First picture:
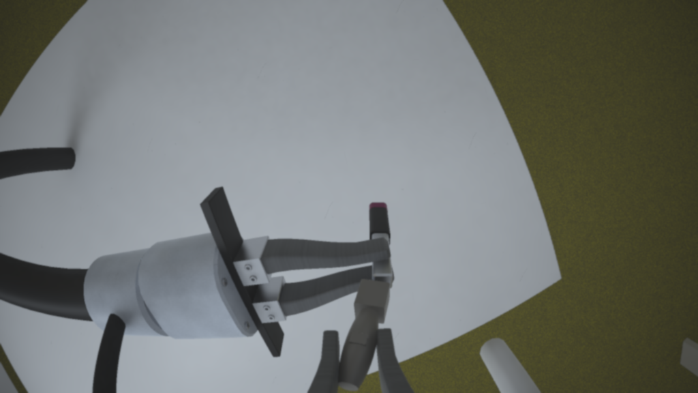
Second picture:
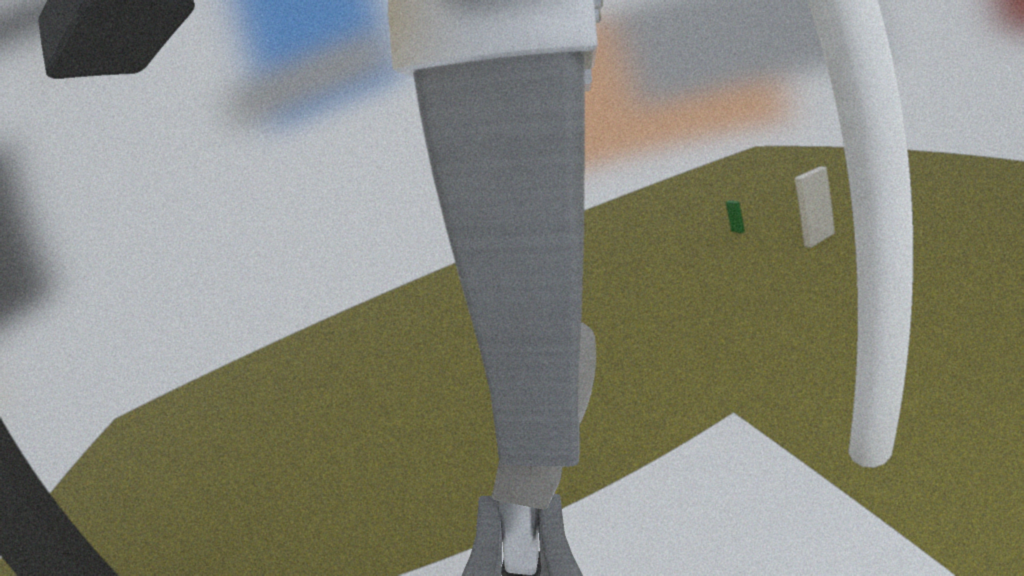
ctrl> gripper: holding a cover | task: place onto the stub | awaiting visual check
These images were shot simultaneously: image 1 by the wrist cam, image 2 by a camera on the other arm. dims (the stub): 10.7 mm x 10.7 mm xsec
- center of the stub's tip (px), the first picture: (382, 282)
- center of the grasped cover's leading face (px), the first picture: (375, 289)
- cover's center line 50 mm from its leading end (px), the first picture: (351, 375)
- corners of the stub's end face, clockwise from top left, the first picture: (374, 276), (391, 276), (390, 288), (374, 288)
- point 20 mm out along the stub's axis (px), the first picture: (384, 308)
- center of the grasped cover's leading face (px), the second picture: (523, 481)
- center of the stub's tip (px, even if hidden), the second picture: (517, 479)
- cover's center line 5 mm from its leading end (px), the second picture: (526, 472)
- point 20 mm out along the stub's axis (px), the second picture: (515, 426)
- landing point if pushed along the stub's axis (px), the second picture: (523, 489)
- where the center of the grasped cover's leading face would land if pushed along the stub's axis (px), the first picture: (375, 285)
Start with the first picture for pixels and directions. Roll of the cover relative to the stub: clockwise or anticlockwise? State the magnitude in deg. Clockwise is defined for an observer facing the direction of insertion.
anticlockwise, 1.1 degrees
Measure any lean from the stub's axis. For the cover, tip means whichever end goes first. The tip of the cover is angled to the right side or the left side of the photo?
It is angled to the right side.
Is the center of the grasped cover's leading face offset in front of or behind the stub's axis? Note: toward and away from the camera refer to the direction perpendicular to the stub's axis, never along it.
behind
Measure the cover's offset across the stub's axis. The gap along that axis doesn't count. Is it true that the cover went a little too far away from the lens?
Yes
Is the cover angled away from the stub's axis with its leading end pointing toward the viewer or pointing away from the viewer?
toward
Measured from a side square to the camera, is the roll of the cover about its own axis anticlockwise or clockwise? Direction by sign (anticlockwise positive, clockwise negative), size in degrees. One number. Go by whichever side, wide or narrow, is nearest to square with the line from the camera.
9.9
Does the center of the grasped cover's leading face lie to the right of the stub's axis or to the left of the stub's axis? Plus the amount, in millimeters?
left, 3.7 mm
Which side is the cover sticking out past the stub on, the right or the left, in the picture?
left
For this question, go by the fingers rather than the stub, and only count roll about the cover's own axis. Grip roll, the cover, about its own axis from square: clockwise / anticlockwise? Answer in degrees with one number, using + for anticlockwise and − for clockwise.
2.2
